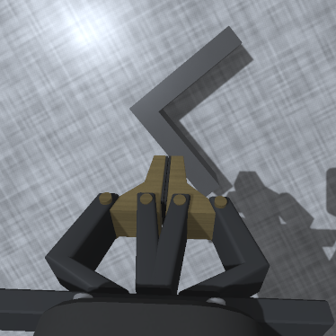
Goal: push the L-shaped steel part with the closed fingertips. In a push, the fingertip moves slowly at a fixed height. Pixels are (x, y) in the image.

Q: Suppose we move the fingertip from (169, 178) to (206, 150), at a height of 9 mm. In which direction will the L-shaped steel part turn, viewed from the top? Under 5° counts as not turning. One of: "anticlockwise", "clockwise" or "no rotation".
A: anticlockwise
